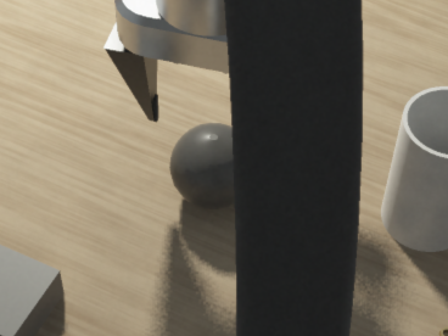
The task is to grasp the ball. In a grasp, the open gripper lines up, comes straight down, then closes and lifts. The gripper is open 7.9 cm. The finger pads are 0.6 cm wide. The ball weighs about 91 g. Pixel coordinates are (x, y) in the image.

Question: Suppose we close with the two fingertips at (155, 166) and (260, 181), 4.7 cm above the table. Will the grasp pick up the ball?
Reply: No
